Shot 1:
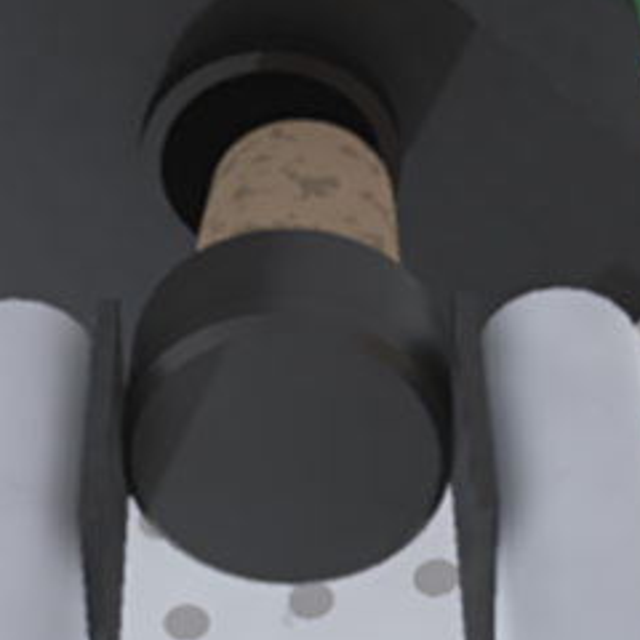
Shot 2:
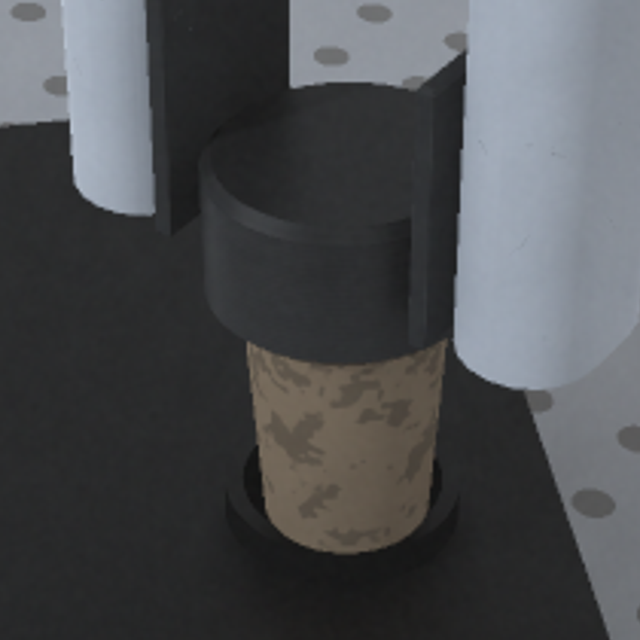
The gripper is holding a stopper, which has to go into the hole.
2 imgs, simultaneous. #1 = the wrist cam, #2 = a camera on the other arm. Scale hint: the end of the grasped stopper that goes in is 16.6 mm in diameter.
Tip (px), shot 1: [301, 199]
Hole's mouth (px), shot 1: [270, 167]
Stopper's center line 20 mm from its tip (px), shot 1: [293, 339]
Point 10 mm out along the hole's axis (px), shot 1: [270, 235]
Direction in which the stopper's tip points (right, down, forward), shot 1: [0.05, -0.52, 0.85]
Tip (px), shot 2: [346, 500]
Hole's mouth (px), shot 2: [342, 476]
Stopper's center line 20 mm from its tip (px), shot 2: [345, 311]
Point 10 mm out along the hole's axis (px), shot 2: [344, 388]
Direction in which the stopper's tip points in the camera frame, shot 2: [0.06, 0.75, 0.66]
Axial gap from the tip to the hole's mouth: 0.5 mm
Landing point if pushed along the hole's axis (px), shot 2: [346, 504]
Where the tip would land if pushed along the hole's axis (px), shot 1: [301, 196]
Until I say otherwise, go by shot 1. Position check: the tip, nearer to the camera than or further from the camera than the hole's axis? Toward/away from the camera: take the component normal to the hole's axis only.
Further
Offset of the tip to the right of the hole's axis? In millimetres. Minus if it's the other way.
2.4
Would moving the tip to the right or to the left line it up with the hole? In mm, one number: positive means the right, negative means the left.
-2.4
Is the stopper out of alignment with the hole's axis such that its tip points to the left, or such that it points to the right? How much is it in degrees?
2° right
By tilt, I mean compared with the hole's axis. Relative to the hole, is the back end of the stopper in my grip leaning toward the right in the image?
No
